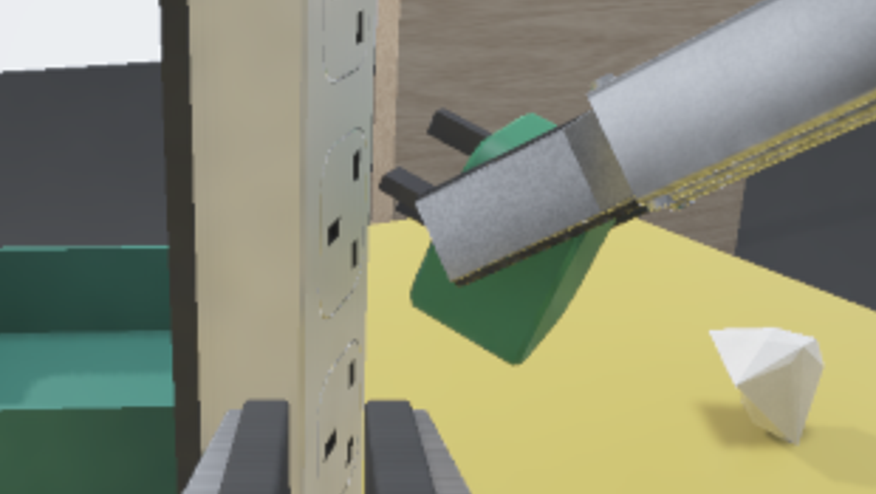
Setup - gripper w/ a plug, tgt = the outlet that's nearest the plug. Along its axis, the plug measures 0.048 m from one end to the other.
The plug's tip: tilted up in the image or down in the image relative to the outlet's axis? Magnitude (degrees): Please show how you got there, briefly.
Tip at [400, 168]
30 mm back along its center line: [511, 229]
If it were straight, that would be at [528, 181]
The difference has a component of 50.2 px down in the image
At about 4.37 px/mm, that's 50.2 / 4.37 = 11.5 mm
Its tail end leans asin(11.5 / 30) = 23° that way, so its tip points up in the image
=> up, 23°
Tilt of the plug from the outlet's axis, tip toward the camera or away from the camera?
away
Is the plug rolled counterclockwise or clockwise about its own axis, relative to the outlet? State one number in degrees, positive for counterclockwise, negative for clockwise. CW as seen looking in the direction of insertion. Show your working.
Across its tip, its midline runs from [381, 218] to [421, 116]
Matched to the outlet, that would run from [379, 219] to [423, 115]
So it's rolled about 3° counterclockwise
=> 3
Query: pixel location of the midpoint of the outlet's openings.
[343, 222]
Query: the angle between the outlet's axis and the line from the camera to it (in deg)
74°
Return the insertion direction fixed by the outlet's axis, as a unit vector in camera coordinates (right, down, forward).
[-0.95, -0.12, 0.29]
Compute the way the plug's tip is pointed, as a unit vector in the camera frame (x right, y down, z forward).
[-0.82, -0.49, 0.30]
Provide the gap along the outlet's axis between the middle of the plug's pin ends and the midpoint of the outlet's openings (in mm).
9.0 mm
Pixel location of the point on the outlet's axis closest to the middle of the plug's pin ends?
[381, 226]
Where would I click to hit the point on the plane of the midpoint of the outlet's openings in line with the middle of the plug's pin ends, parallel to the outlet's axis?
[364, 165]
